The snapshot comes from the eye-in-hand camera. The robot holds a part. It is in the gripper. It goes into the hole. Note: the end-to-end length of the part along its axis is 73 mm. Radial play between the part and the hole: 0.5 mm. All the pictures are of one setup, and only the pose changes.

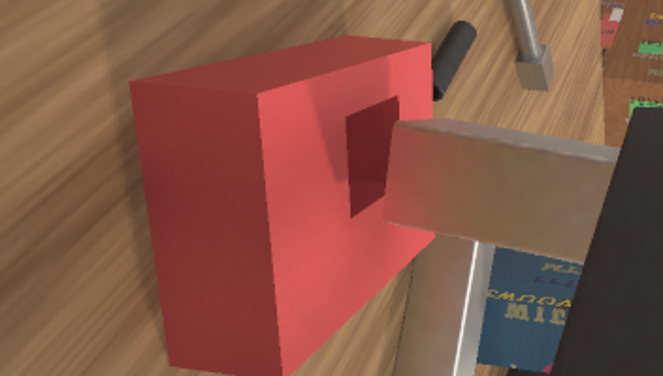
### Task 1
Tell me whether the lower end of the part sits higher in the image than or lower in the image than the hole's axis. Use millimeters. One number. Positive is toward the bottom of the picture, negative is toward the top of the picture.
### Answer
1.9
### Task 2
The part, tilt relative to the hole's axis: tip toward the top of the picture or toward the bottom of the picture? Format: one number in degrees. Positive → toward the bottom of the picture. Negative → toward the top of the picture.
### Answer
-4.2
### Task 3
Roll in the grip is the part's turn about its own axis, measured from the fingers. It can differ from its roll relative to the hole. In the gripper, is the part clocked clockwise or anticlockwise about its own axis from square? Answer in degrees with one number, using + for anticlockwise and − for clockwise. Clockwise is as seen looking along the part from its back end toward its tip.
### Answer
-22.8
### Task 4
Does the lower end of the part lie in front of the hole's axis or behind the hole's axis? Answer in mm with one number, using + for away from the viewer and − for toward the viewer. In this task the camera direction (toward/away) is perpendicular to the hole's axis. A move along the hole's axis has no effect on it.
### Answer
-2.1
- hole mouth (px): (375, 153)
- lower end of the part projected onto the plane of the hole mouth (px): (369, 162)
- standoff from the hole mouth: 10.3 mm

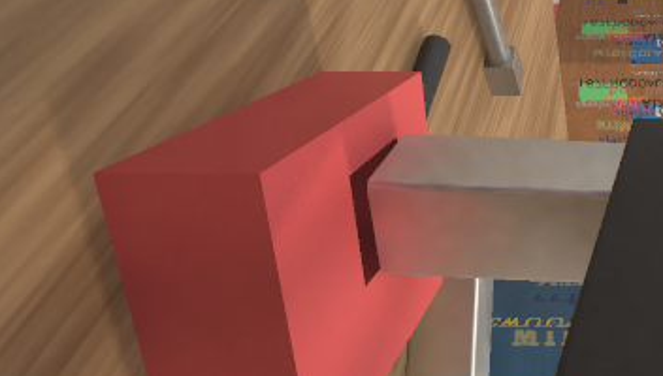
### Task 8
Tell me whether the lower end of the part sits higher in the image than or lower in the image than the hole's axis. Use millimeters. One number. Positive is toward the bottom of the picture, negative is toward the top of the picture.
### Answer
-1.2
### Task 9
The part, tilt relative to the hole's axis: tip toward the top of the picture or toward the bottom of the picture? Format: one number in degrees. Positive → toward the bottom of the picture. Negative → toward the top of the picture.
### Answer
-2.1
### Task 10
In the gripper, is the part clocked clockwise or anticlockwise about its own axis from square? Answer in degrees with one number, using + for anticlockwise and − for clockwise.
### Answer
-0.9
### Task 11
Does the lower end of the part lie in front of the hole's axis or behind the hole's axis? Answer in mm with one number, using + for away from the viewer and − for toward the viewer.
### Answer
1.4
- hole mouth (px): (381, 207)
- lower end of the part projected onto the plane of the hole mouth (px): (385, 201)
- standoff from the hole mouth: 1.8 mm

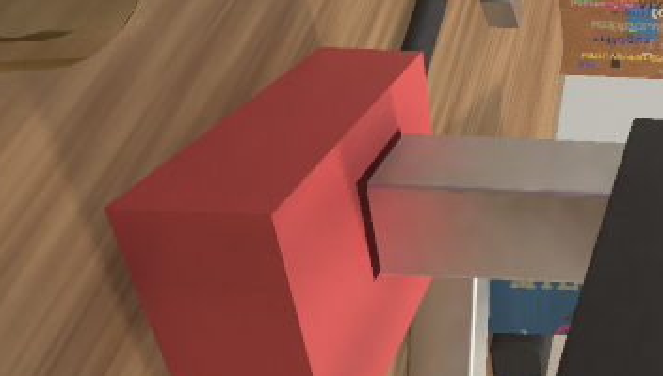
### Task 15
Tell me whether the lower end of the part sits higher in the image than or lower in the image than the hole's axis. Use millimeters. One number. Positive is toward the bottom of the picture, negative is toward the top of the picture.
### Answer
0.0
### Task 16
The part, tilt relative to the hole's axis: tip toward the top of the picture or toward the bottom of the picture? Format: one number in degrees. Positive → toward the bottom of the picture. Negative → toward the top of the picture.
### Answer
0.0
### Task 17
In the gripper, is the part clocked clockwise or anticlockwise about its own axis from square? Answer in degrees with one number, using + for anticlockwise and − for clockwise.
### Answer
0.0
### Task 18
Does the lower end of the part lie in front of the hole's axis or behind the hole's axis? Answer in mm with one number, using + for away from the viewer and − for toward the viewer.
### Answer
0.0
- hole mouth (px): (387, 201)
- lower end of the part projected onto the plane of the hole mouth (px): (387, 201)
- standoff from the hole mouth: 1.4 mm

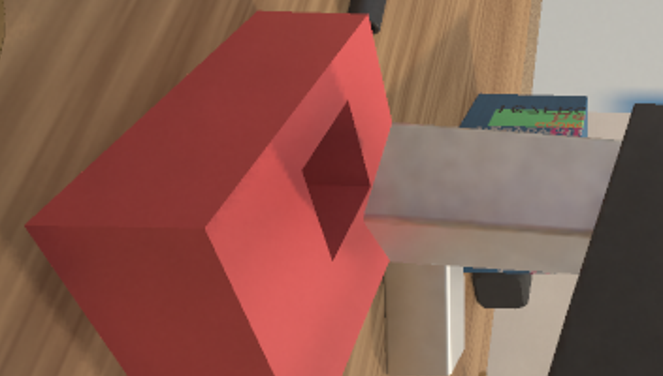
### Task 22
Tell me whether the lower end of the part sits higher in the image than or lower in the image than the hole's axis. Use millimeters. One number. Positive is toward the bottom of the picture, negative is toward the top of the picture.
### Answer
2.4
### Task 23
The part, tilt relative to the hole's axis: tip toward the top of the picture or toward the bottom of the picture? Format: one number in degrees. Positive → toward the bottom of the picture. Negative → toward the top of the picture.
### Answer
-3.2
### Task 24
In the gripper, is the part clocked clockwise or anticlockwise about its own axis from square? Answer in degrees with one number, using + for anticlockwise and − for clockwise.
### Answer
30.4
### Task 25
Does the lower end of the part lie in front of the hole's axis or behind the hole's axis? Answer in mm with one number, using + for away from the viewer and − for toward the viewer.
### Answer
2.1
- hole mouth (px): (340, 179)
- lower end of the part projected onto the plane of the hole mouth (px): (344, 192)
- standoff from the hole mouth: 8.8 mm

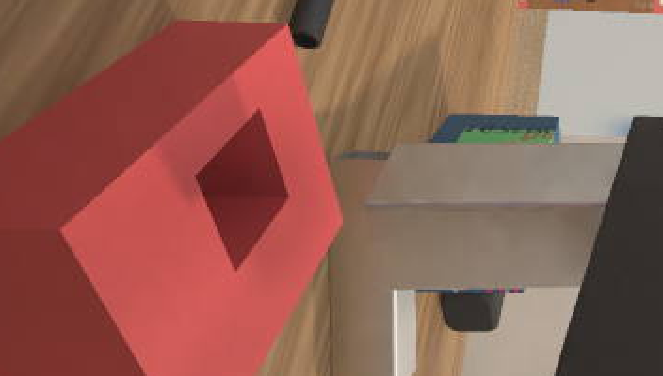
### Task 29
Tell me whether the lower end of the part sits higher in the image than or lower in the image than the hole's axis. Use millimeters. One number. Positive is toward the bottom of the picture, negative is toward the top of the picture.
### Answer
4.3
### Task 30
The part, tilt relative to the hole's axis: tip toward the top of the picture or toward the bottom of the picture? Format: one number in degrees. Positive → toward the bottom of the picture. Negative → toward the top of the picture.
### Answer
1.6
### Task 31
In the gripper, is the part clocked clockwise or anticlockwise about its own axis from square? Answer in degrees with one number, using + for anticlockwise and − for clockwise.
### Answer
4.6
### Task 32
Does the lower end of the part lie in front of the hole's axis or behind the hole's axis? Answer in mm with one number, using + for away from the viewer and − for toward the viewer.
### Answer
2.9
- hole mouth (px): (247, 188)
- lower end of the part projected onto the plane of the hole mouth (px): (254, 212)
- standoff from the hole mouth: 24.7 mm

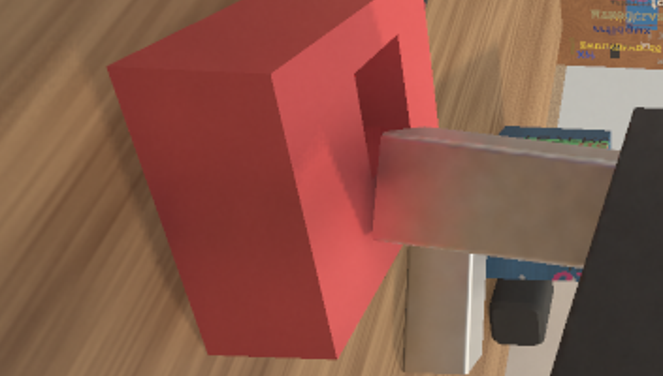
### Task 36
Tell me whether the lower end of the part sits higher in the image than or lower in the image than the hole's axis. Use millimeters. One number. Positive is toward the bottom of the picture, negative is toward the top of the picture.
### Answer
14.4
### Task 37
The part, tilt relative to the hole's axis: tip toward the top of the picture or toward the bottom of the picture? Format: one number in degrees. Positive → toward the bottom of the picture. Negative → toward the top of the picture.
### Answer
-4.5
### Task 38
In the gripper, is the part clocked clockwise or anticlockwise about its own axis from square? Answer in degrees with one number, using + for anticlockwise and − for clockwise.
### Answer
-23.0
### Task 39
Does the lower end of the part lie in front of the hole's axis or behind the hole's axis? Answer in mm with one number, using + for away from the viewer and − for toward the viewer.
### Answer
2.6
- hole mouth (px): (385, 104)
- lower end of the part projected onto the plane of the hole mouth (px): (386, 179)
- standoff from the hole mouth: 2.9 mm

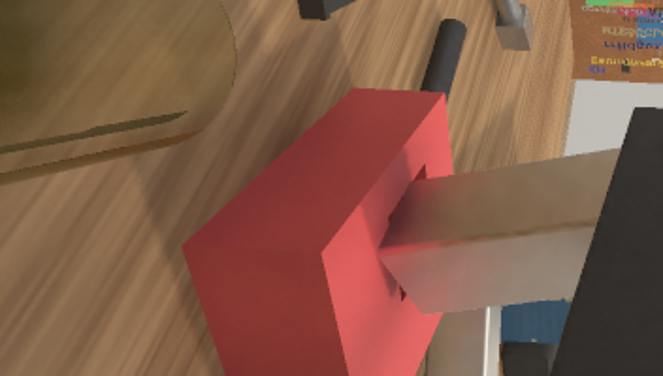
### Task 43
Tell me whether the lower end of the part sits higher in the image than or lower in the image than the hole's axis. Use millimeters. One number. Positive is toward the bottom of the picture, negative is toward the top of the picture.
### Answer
3.4
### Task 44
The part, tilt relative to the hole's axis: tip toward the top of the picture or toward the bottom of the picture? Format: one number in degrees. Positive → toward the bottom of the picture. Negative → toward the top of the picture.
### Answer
10.1
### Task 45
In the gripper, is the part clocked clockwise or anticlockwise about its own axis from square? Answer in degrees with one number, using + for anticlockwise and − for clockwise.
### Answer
12.5
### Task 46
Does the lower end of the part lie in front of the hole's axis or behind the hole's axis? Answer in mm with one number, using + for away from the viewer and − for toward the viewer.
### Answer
-4.9
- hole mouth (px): (413, 230)
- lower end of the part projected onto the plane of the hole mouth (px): (403, 246)
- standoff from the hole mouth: 3.0 mm

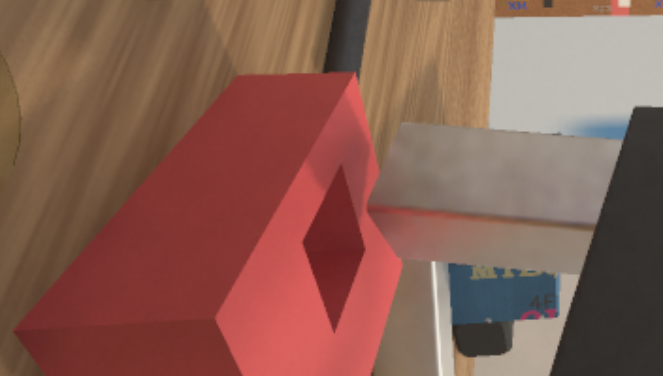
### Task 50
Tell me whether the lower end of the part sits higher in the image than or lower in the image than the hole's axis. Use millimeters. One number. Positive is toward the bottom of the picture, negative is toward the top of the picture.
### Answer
-9.6
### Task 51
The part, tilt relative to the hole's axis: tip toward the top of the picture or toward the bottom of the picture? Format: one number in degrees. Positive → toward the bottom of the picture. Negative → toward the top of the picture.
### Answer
-7.6
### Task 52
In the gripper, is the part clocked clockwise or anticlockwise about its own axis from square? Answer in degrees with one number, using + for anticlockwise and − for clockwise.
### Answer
25.6
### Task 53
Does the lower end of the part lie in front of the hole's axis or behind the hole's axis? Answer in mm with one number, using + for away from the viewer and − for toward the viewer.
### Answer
11.0
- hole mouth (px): (337, 246)
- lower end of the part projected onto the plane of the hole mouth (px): (359, 192)
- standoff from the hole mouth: 7.8 mm
